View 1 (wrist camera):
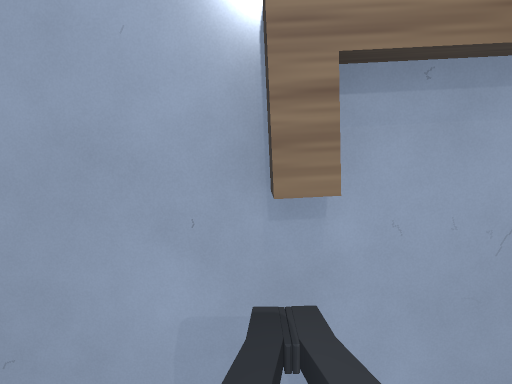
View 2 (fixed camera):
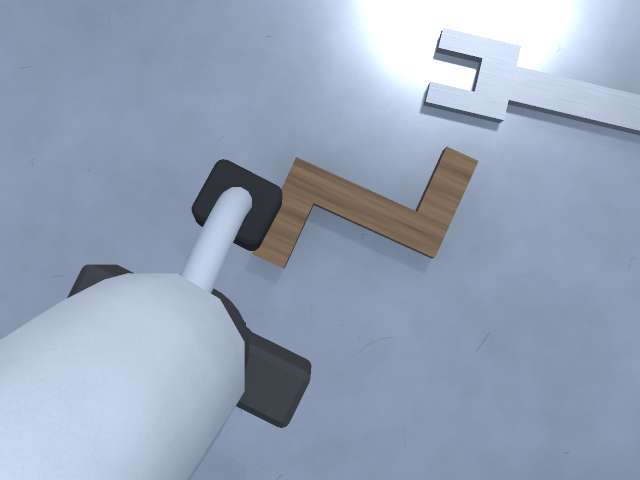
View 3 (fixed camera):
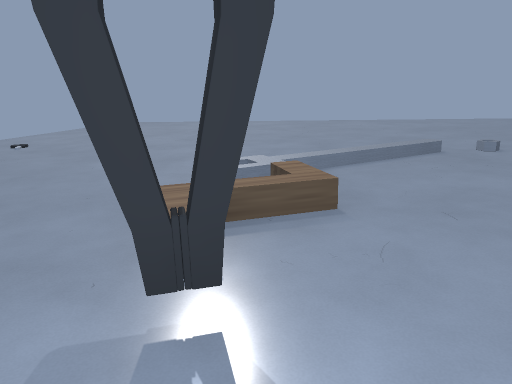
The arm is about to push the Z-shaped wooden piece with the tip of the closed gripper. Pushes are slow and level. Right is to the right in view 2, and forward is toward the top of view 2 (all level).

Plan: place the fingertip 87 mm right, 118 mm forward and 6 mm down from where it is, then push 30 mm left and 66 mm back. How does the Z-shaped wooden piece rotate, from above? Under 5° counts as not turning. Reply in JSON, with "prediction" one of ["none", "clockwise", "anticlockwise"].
{"prediction": "anticlockwise"}
